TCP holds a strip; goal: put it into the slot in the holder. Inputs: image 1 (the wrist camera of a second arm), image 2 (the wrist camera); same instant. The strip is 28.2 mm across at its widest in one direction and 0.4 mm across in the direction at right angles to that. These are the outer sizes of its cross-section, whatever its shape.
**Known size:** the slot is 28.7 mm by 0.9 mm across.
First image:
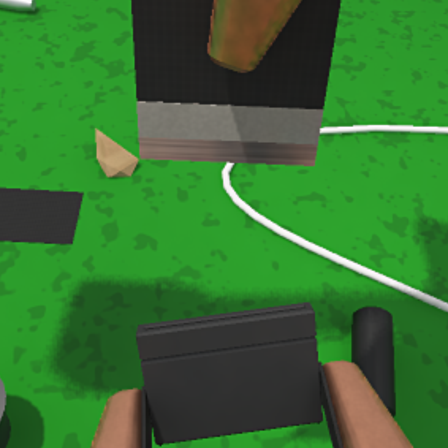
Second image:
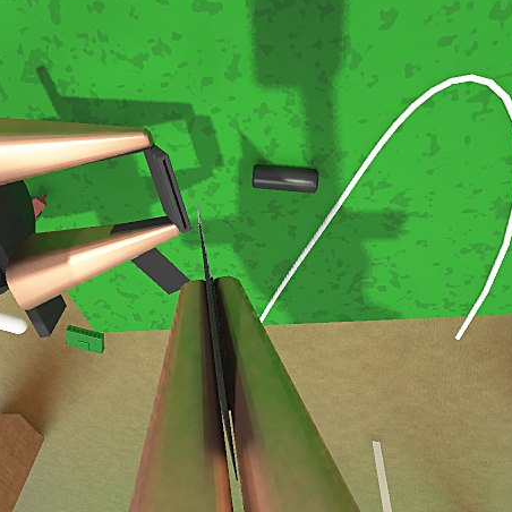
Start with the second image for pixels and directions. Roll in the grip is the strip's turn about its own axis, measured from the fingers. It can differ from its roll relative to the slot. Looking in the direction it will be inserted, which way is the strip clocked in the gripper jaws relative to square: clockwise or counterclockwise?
Counterclockwise
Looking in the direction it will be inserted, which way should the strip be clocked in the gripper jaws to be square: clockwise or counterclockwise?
Clockwise
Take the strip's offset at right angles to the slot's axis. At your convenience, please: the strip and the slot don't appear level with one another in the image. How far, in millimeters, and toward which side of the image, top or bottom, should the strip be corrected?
Toward the top, 4 mm
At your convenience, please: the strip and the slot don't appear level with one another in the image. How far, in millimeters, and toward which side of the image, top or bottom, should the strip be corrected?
Toward the top, 4 mm
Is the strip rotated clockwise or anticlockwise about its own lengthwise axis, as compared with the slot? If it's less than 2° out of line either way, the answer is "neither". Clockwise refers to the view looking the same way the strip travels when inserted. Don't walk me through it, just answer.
Clockwise
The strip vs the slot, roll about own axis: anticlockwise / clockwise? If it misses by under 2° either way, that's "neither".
Clockwise
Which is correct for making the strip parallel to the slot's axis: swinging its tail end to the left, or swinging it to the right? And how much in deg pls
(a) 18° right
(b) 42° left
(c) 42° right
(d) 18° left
a
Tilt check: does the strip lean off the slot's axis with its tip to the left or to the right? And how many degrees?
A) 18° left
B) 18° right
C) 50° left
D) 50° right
B
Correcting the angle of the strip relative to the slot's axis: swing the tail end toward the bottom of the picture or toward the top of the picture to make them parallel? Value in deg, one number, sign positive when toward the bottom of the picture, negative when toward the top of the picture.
-13
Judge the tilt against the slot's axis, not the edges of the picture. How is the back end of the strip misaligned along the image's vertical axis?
Tilted down
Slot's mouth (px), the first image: (224, 317)
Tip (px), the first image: (227, 161)
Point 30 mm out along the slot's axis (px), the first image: (203, 152)
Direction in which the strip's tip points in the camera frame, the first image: [-0.05, 0.80, 0.60]
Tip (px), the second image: (203, 239)
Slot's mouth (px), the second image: (175, 195)
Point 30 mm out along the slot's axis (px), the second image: (209, 228)
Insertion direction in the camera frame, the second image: [-0.38, -0.27, 0.88]
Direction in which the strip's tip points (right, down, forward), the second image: [-0.07, -0.50, 0.86]
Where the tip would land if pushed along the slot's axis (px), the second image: (173, 206)
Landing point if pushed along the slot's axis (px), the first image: (246, 320)
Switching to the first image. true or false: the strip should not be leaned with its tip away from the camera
true
